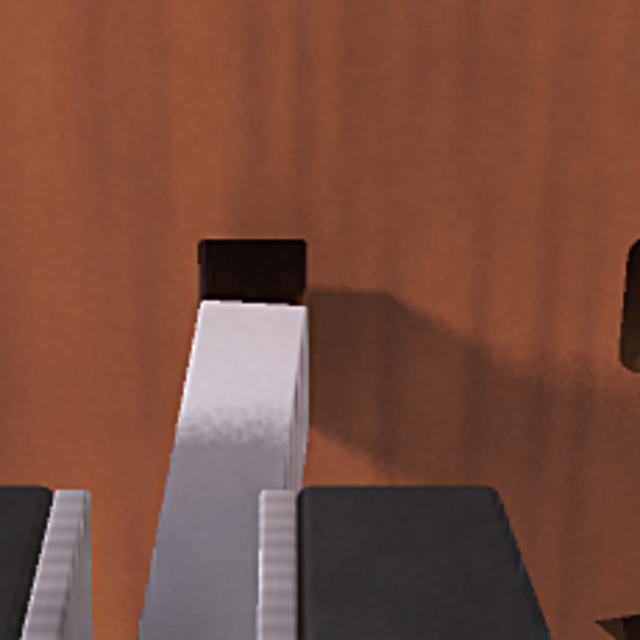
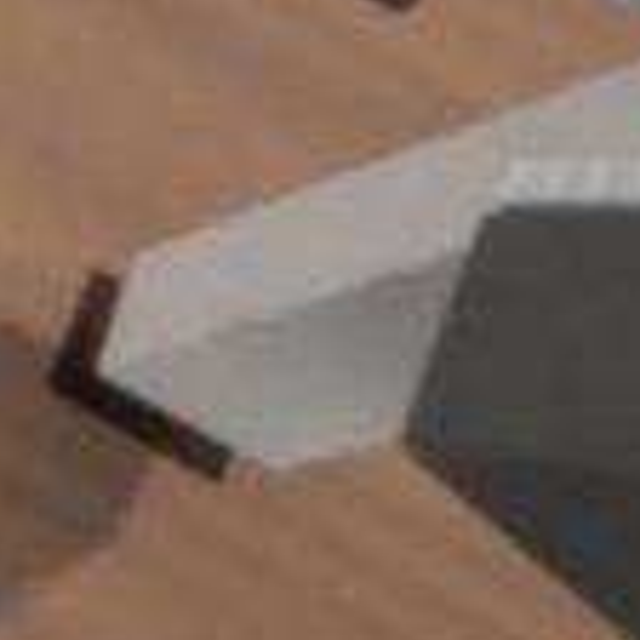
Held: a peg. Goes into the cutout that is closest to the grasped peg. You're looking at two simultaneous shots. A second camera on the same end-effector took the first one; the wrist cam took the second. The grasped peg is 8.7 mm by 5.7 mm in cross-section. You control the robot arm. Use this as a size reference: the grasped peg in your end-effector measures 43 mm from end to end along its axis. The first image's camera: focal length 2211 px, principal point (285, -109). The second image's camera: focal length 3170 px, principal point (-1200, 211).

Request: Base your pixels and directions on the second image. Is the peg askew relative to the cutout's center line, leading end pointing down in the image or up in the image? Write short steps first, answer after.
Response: Leading end at (208, 361)
10 mm back along its center line: (378, 306)
If it were straight, that would be at (379, 332)
The difference has a component of 25.9 px up in the image
At about 27.12 px/mm, that's 25.9 / 27.12 = 1.0 mm
Its tail end leans asin(1.0 / 10) = 6° that way, so its leading end points down in the image
=> down

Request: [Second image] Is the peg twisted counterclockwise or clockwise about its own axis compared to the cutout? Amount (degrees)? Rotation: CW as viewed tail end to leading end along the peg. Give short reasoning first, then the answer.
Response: Across its leading end, its midline runs from (188, 422) to (227, 300)
Matched to the cutout, that would run from (188, 422) to (227, 300)
So it's rolled about 0°
=> 0°

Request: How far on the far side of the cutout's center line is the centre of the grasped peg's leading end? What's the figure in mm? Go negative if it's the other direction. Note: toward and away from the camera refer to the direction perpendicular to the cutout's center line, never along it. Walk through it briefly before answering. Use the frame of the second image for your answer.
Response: The second image: leading end at (208, 361), cutout at (156, 376)
The first image: leading end at (255, 366), cutout at (253, 304)
Let g be the gap along the axis, d the offset away from the second image's camera, and s the offset downward in the second image
s ≈ -0.3 mm
In the second image it looks 2.0 mm out along the axis: 0.58 g + 0.81 d = 2.0
In the first image it looks 3.2 mm out along the axis: 0.63 g - 0.62 d - 0.48 s = 3.2
Solving: g = 4.3 mm, d = -0.6 mm
=> -0.6

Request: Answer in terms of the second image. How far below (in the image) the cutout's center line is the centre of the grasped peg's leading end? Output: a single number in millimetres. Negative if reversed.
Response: -0.3

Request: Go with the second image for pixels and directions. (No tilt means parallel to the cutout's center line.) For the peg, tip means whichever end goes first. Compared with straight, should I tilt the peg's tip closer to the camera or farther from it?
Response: Farther from the camera.

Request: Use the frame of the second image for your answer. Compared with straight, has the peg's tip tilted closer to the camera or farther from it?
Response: Closer to the camera.
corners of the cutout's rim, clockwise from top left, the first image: (197, 239), (307, 239), (307, 368), (200, 368)
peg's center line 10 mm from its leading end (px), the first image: (233, 506)
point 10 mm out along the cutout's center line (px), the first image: (250, 431)
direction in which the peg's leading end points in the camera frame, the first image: [0.09, -0.50, 0.86]
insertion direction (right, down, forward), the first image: [0.00, -0.47, 0.88]
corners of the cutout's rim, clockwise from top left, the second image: (93, 263), (268, 364), (220, 488), (43, 388)
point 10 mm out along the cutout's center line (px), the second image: (317, 349)
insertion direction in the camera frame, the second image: [-0.21, 0.15, 0.97]
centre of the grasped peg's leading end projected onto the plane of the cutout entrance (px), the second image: (142, 372)
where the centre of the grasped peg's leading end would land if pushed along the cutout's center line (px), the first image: (256, 314)
